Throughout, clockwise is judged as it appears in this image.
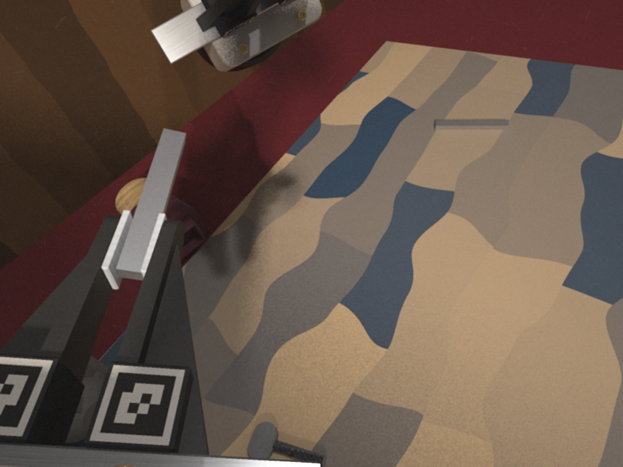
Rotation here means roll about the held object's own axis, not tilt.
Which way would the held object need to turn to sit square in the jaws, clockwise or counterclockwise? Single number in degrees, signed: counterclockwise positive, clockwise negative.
+10
